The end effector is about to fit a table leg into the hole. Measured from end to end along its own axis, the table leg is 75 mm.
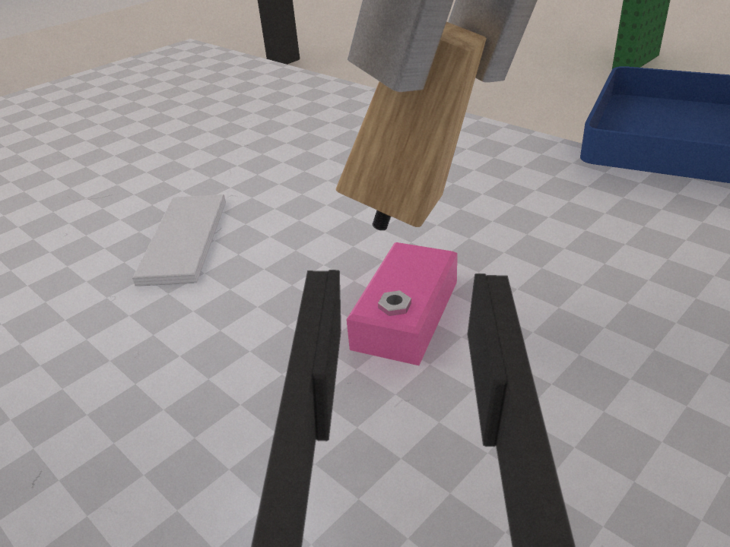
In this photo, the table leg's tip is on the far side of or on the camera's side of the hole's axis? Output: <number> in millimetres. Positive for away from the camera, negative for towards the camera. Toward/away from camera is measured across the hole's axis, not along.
-1.7
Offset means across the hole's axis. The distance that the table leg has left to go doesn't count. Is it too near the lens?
Yes
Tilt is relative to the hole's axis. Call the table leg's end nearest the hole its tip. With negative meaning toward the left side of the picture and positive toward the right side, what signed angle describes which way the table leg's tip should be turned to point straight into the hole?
+19°
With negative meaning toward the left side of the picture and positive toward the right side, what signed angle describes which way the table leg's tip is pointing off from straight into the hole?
-19°
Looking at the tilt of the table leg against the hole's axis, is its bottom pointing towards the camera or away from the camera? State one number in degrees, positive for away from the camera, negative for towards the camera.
+1
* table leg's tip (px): [379, 226]
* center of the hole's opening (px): [394, 299]
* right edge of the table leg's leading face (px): [386, 228]
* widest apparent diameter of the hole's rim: 16 px
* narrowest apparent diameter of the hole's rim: 10 px
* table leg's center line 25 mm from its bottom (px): [398, 169]
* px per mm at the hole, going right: 2.4
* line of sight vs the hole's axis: 51°
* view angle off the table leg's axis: 59°
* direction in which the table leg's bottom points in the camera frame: [-0.26, 0.77, 0.58]
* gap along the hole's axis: 37.2 mm
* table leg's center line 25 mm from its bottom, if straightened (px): [375, 166]
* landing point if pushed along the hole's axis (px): [384, 303]
